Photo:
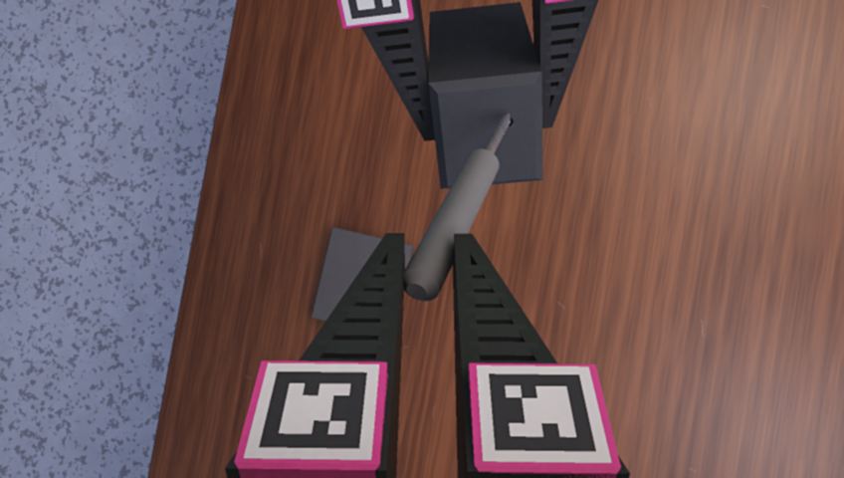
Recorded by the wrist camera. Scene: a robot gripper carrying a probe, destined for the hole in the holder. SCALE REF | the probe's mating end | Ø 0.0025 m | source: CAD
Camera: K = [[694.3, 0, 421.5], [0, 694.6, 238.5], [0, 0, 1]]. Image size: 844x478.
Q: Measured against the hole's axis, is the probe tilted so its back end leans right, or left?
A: left
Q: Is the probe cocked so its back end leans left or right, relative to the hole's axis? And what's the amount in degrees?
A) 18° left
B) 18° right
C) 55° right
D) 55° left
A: A
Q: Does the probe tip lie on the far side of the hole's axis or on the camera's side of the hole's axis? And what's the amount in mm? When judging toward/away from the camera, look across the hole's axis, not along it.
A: camera's side, 3 mm
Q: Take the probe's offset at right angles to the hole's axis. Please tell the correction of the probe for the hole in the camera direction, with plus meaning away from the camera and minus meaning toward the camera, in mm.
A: +3 mm
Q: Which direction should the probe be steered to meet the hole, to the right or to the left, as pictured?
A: It should be steered to the left.
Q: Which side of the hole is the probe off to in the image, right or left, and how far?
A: Right, 1 mm
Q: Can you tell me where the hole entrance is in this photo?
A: (507, 122)
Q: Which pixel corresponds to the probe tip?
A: (508, 113)
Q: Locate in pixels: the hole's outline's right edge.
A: (513, 120)
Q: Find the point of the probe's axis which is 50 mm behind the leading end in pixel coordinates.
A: (453, 220)
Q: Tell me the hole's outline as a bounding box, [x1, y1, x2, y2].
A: [502, 116, 513, 127]
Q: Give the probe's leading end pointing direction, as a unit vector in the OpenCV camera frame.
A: [0.32, -0.58, 0.75]
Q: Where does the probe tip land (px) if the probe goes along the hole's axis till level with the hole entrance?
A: (508, 112)
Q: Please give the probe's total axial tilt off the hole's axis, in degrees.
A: 18°
